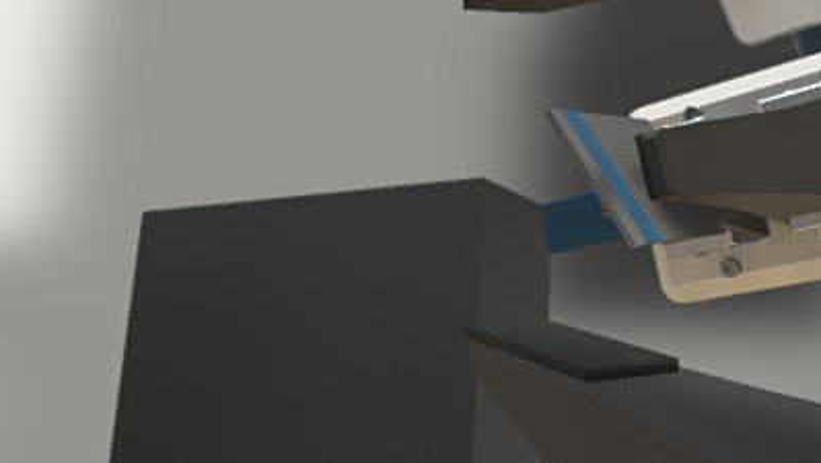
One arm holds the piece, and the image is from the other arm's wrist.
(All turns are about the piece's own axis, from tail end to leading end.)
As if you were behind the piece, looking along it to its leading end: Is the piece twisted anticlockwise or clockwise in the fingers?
Clockwise
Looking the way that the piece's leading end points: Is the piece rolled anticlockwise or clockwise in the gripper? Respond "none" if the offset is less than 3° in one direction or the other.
Clockwise
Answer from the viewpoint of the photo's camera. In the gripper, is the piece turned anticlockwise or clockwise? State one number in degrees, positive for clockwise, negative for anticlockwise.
-22
